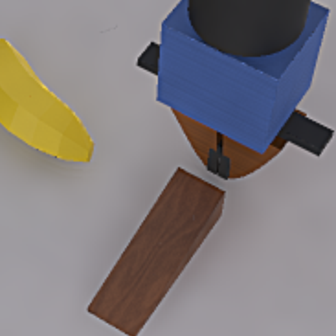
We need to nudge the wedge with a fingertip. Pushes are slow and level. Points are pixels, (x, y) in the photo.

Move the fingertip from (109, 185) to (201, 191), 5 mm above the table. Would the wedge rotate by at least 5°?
Yes
